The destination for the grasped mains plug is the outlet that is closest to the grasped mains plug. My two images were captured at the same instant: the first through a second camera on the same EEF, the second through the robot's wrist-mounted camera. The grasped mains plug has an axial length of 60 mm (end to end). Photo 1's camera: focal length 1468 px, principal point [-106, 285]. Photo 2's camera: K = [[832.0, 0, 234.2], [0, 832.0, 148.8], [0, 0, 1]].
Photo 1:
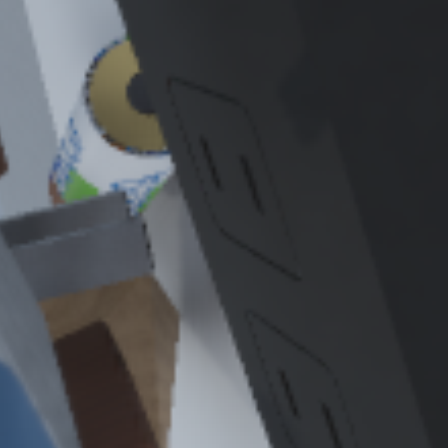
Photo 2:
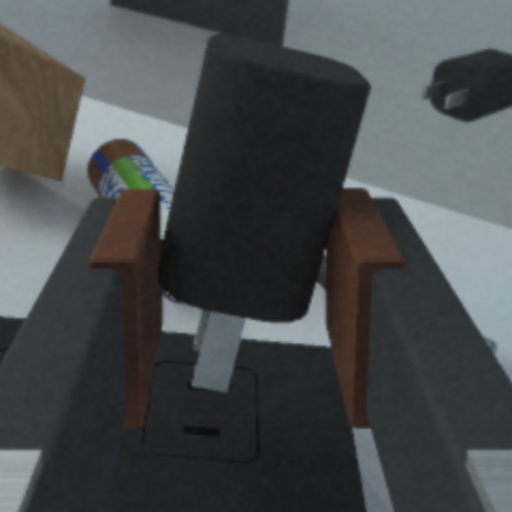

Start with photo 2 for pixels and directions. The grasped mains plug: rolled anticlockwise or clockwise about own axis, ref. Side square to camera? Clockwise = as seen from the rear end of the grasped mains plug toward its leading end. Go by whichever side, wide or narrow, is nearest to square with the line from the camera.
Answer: anticlockwise
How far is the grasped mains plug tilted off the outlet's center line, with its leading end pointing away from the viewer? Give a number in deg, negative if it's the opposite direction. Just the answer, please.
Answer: -9.0
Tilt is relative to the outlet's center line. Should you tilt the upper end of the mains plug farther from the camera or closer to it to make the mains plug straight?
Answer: closer
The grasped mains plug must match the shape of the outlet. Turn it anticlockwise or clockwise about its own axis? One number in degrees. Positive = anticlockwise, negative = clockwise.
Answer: -0.9
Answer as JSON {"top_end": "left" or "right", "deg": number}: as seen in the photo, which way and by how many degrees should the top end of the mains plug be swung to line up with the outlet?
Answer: {"top_end": "left", "deg": 6.9}
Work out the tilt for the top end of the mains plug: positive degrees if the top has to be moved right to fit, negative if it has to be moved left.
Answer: -6.9°
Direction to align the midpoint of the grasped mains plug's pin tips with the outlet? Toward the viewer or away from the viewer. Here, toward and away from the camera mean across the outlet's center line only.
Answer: away
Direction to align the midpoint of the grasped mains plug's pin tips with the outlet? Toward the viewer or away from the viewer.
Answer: away
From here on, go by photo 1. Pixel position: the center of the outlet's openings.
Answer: [230, 173]
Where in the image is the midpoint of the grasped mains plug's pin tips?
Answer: [139, 228]
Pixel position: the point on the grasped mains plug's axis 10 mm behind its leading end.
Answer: [53, 250]
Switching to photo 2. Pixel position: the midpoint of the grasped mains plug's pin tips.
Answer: [208, 370]
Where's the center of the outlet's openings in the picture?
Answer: [203, 408]
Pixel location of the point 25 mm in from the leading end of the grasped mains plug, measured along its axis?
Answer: [239, 246]
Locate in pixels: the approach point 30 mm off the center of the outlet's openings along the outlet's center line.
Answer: [218, 278]
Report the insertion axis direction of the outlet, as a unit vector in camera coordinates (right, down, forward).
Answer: [-0.10, 0.91, 0.40]
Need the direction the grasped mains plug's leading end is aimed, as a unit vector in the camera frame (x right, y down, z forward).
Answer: [-0.23, 0.94, 0.25]
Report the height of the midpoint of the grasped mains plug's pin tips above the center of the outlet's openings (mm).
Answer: 13.3
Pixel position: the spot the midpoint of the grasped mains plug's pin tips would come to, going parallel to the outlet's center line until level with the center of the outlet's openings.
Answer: [202, 426]
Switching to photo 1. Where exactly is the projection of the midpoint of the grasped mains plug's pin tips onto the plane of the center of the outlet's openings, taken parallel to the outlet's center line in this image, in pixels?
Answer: [247, 181]
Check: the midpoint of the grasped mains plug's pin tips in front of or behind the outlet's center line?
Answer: in front
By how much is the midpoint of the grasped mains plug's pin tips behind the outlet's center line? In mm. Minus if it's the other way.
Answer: -4.8
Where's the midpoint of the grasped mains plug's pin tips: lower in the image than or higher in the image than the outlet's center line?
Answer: lower
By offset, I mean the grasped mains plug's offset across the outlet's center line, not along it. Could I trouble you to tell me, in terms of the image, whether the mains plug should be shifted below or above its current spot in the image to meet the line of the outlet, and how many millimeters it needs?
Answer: Above, 1.6 mm
